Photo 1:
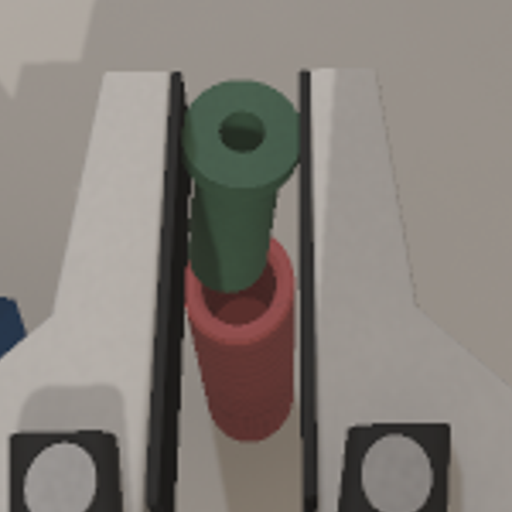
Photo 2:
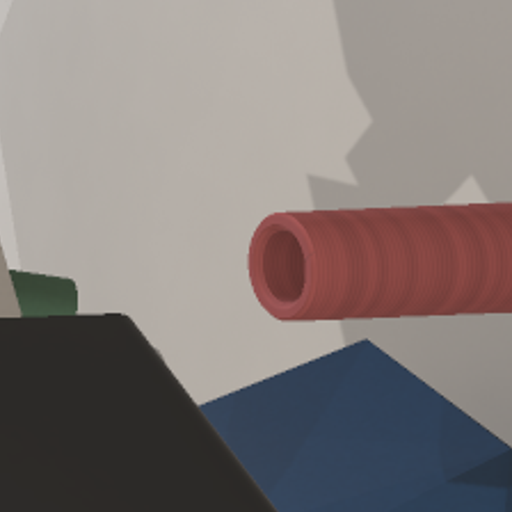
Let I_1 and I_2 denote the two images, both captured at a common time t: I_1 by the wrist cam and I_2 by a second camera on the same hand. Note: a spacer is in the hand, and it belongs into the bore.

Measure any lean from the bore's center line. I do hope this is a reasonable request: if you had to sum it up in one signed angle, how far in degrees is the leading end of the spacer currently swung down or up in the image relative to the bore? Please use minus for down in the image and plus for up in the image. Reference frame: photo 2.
-11.2°
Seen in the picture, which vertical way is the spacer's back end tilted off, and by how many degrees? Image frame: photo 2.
Up, 11.2°
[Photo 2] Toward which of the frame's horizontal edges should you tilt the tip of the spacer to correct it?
Toward the top edge
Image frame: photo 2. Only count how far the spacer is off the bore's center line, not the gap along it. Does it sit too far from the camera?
No.
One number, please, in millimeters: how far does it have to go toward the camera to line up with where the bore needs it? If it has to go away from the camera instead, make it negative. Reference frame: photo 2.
-2.5 mm
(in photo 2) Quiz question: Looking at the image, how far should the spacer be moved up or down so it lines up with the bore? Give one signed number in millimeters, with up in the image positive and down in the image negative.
+4.0 mm
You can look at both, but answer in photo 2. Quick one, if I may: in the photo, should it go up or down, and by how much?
Up, 4.0 mm
